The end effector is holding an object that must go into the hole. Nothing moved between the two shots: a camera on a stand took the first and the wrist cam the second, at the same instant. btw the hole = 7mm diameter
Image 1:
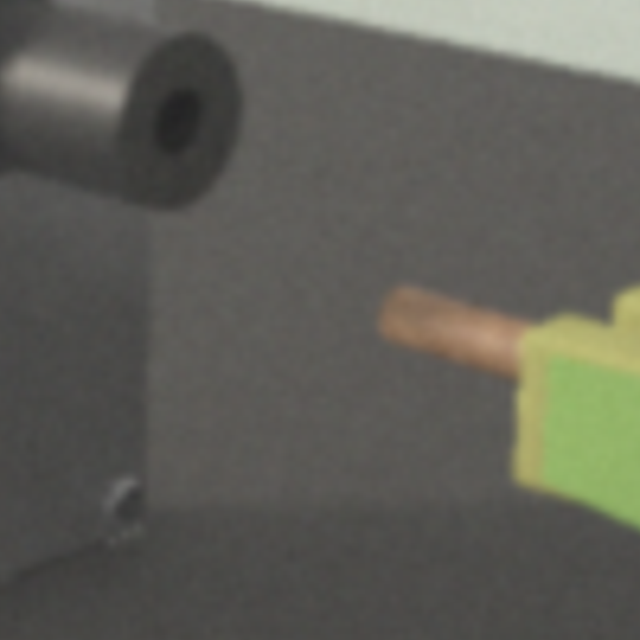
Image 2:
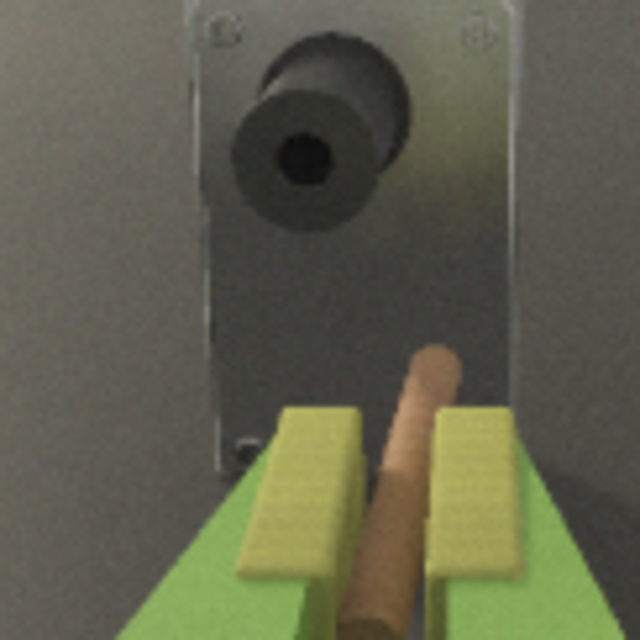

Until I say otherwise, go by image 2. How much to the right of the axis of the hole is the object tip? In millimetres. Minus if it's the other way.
23
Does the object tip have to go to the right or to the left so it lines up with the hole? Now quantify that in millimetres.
Left, 23 mm
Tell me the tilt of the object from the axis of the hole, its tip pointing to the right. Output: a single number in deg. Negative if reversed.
2
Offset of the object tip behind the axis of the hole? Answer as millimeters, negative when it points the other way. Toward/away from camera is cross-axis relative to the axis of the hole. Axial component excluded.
14
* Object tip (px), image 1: (398, 314)
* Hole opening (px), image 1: (180, 122)
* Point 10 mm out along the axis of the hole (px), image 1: (251, 140)
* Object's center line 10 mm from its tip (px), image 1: (470, 336)
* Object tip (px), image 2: (435, 368)
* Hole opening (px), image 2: (305, 162)
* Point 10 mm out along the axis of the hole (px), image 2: (292, 184)
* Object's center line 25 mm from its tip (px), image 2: (411, 467)
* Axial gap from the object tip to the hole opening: 16 mm
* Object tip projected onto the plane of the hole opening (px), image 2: (442, 319)
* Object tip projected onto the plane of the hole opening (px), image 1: (288, 282)
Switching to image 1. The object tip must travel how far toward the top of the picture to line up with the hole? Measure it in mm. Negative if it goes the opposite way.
13
